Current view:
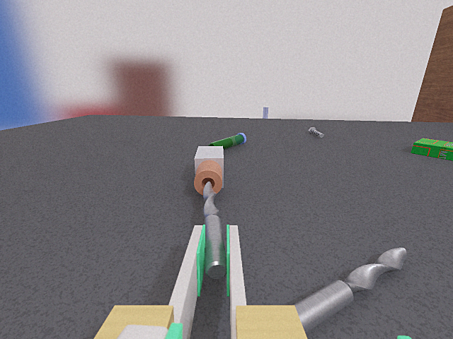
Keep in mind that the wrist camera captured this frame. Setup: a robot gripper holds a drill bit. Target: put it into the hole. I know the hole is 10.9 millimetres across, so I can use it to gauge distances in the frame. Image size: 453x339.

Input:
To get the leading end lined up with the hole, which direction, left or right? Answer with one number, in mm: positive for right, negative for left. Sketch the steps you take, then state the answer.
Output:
Leading end at (209, 187), hole at (208, 183)
Gap along the axis ≈ 6.8 mm
Pushed straight in, it lands at (209, 183)
Its miss has a component of 1.3 px right
Scale that way ≈ 1.21 px/mm
Offset = 1.3 / 1.21 = 1.1 mm
Answer: -1.1

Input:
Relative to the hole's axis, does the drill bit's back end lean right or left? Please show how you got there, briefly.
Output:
Leading end at (209, 187)
50 mm back along its center line: (212, 222)
If it were straight, that would be at (205, 222)
The difference has a component of 6.7 px right
At about 1.68 px/mm, that's 6.7 / 1.68 = 4.0 mm
Its back end leans asin(4.0 / 50) = 5° that way, so its leading end points left
Answer: right

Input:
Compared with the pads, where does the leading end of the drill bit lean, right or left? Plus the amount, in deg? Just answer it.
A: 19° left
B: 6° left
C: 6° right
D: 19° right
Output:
B
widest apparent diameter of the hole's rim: 13 px
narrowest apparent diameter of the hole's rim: 12 px
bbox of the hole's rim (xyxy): [201, 177, 214, 189]
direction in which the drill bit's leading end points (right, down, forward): [-0.11, -0.35, 0.93]
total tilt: 5°
